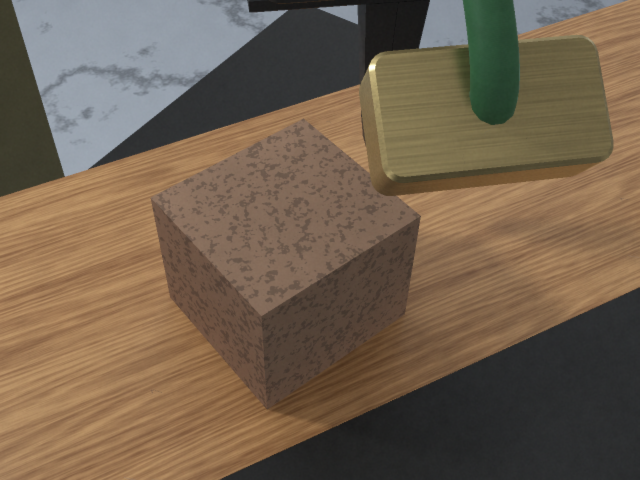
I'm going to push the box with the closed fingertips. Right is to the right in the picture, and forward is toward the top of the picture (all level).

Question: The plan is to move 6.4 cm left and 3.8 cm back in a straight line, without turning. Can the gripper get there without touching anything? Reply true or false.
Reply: false
